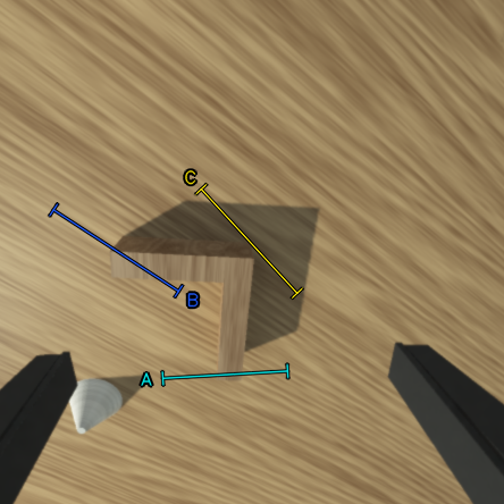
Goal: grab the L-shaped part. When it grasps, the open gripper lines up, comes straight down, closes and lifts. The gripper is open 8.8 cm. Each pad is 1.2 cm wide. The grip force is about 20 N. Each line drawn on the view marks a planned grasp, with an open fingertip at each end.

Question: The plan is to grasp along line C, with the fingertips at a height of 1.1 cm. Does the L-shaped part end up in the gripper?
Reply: No
